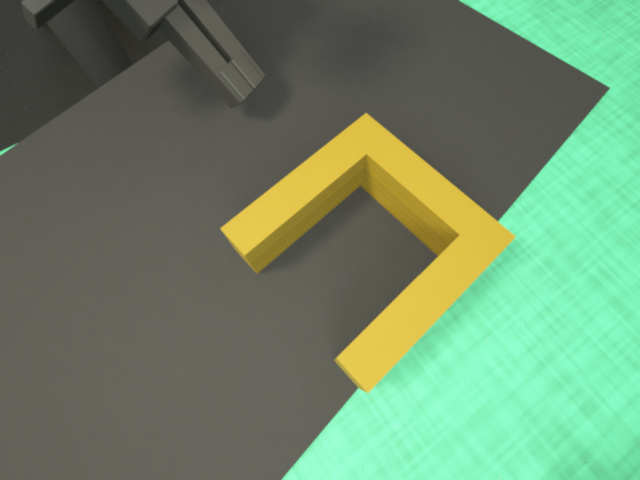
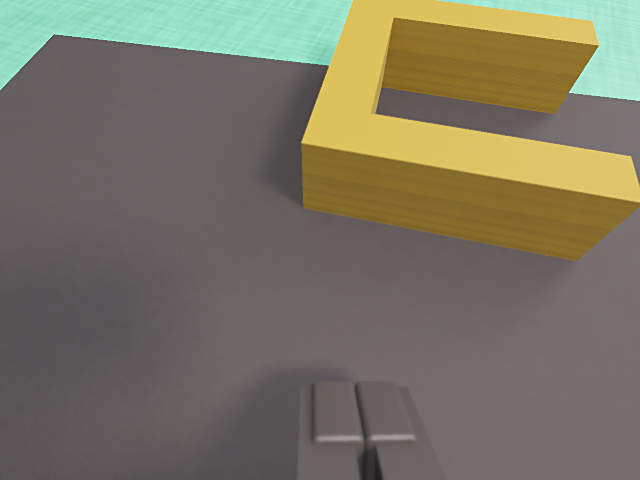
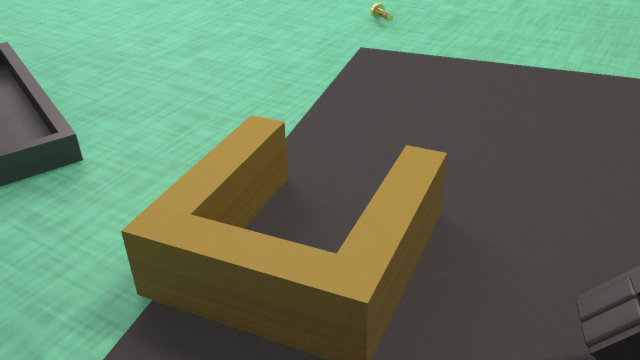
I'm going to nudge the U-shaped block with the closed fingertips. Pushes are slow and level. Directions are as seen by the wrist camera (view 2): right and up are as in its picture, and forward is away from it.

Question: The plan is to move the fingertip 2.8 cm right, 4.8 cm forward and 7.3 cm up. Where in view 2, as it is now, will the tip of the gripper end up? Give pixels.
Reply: [418, 152]

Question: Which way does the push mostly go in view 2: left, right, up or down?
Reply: up

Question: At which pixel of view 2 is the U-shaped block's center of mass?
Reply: [430, 106]

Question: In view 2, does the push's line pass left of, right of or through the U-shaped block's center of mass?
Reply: Through it

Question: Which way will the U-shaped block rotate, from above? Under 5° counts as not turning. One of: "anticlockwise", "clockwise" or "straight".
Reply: straight

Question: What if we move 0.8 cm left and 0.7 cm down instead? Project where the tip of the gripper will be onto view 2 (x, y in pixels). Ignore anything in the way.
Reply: [320, 444]

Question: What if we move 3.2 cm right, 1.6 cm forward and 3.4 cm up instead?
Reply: [462, 266]

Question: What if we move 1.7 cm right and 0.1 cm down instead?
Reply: [422, 419]

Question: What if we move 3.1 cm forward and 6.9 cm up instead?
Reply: [344, 155]
